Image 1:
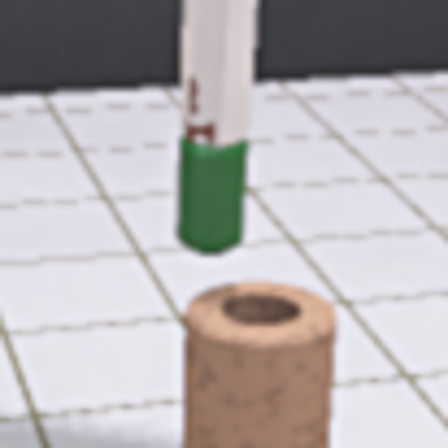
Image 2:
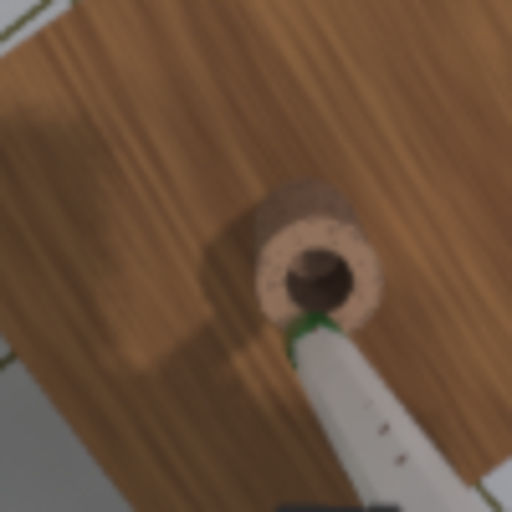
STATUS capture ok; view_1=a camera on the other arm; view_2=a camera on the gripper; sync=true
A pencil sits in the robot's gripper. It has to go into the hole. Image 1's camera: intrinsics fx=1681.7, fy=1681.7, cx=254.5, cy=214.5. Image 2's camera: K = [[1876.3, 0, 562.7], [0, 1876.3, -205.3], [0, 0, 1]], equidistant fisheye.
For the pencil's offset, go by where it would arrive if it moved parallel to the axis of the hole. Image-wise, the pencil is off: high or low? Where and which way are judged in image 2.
Low
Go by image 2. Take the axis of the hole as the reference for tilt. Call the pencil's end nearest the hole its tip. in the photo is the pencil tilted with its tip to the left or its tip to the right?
left
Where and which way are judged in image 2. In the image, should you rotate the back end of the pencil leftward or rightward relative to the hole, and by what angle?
Leftward, 3°
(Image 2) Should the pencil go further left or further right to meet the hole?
right
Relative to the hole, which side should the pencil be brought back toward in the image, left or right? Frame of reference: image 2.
Right
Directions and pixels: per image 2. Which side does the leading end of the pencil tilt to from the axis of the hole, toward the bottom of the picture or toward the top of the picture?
down
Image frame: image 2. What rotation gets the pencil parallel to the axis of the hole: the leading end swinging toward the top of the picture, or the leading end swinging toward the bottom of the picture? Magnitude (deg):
up, 2°
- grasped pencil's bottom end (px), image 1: x=209, y=245
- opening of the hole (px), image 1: x=261, y=309
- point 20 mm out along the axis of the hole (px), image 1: x=267, y=131
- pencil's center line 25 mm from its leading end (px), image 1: x=219, y=23
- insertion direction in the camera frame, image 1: [-0.03, 0.93, 0.36]
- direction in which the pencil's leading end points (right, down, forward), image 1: [-0.05, 0.91, 0.41]
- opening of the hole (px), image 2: x=319, y=281
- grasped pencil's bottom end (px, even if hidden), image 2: x=312, y=340
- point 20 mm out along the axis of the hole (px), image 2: x=325, y=306
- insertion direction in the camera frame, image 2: [-0.17, 0.11, 0.98]
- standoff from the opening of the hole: 5.8 mm
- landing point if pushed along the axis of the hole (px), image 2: x=311, y=332
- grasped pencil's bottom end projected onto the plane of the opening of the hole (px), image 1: x=208, y=294
